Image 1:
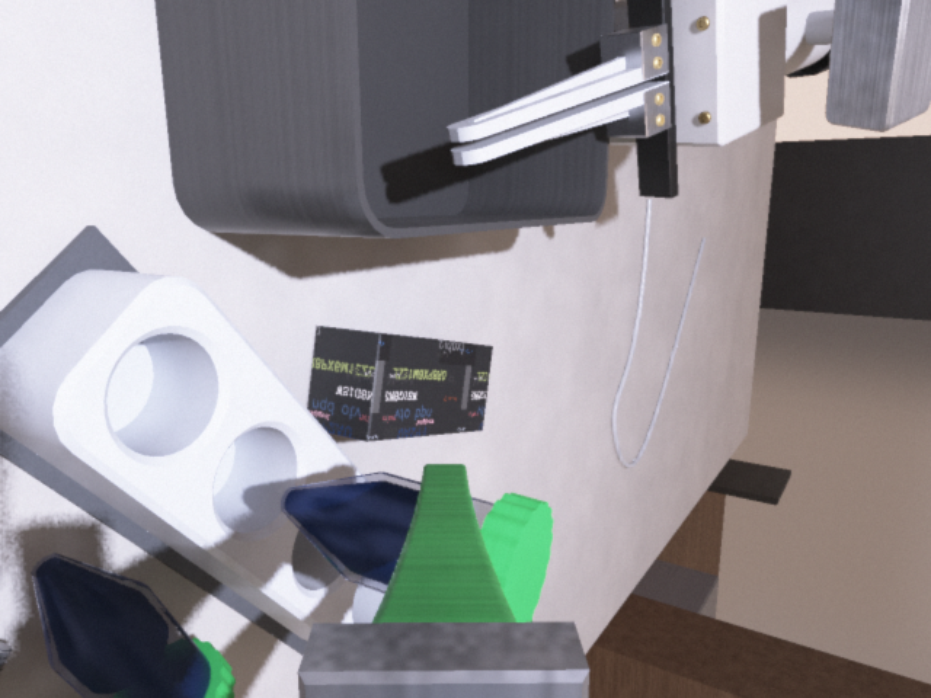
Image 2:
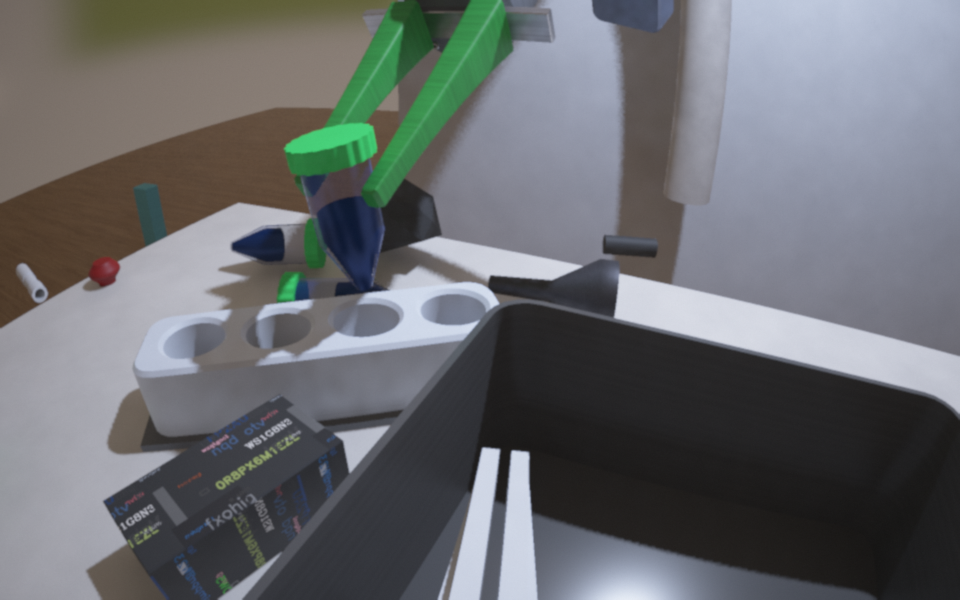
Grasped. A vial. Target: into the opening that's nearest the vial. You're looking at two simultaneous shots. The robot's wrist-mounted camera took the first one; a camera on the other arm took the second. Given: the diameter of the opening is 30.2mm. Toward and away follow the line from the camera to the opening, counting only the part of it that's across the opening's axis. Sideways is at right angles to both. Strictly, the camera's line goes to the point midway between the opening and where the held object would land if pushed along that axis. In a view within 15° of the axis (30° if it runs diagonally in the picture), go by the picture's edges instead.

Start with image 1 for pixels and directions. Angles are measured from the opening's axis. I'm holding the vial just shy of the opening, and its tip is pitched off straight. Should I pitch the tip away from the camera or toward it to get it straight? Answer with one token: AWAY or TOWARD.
AWAY
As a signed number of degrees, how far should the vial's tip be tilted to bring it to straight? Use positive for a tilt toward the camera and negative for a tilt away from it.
-9°
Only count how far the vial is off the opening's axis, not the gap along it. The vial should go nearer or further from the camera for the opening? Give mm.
Further, 1.8 mm.
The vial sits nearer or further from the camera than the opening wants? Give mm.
Nearer, 1.8 mm.
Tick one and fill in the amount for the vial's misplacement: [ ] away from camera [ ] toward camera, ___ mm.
Toward camera, 1.8 mm
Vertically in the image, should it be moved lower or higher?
Higher
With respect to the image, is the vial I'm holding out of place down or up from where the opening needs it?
down
